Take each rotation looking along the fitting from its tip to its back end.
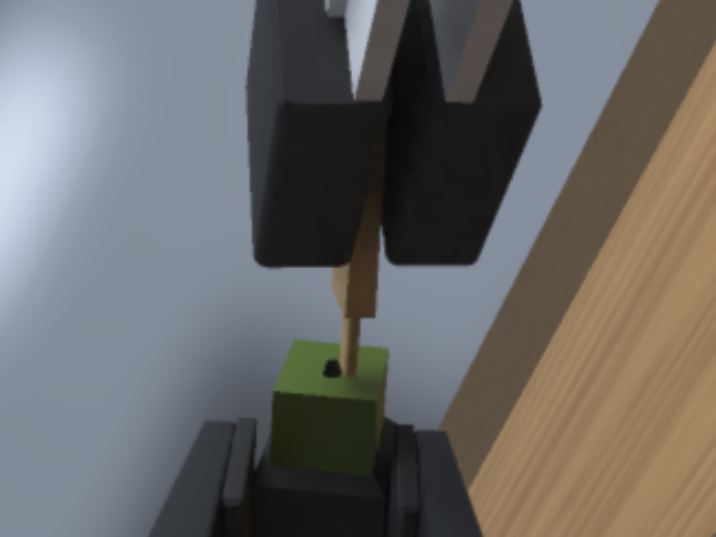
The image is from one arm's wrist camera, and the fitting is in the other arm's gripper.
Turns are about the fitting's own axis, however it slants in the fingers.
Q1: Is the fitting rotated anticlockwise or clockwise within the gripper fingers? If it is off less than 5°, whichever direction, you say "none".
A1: none
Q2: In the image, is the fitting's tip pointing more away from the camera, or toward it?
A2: Away
